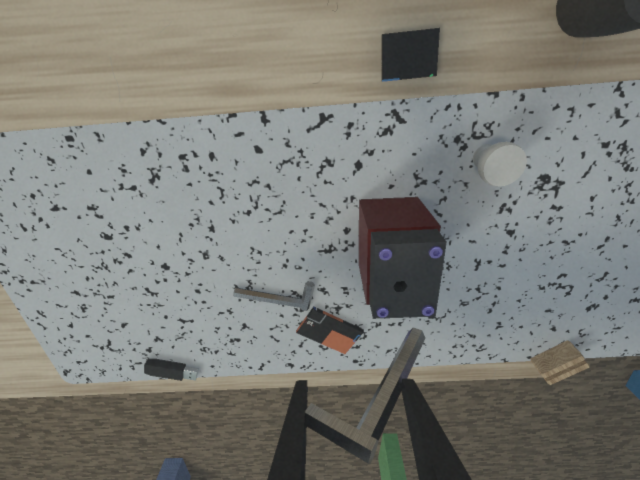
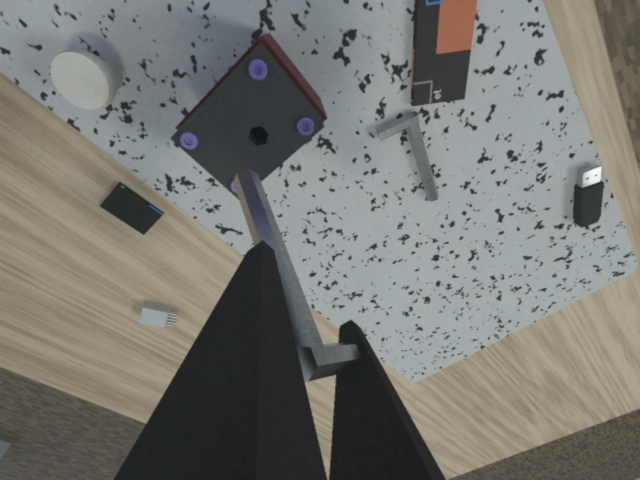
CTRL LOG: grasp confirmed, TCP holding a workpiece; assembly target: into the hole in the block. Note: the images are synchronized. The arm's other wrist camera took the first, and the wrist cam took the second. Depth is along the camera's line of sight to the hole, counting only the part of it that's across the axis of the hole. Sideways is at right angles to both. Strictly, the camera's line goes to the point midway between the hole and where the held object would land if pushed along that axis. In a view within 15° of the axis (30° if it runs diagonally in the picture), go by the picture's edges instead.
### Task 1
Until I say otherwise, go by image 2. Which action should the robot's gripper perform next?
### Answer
Tilt the workpiece's tail end 27° to the left and 17° nearer to the camera, pivoting on its tip. Move the workpiece 1.8 mm nearer to the camera. Then guide it straight in.
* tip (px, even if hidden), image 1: (417, 334)
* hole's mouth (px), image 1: (400, 286)
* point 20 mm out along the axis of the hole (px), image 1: (408, 309)
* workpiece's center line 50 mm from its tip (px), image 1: (372, 423)
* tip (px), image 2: (245, 177)
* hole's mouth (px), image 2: (258, 135)
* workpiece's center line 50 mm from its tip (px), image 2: (299, 327)
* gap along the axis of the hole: 38.9 mm
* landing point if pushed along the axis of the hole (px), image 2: (257, 140)
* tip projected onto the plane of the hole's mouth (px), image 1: (398, 284)
